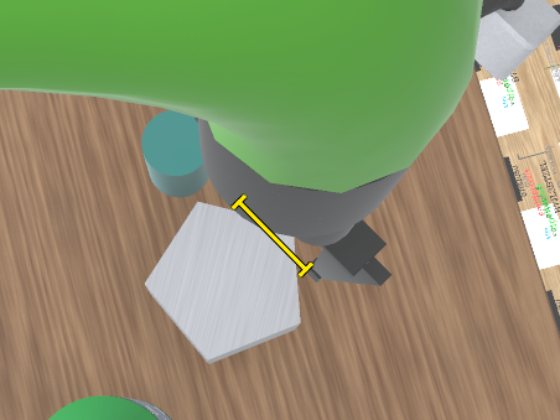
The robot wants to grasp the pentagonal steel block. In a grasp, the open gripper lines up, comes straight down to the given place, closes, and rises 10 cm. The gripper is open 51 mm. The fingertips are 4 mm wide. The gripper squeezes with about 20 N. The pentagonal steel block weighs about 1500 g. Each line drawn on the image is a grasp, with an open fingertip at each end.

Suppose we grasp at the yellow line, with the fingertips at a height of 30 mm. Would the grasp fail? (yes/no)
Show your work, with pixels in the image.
Open fingertips: (239, 201) and (305, 269)
Way in: clear.
The fingers overlap it by 13 mm from their tips.
They meet a corner or a slope.
That's too steep for friction to hold.
Answer: yes
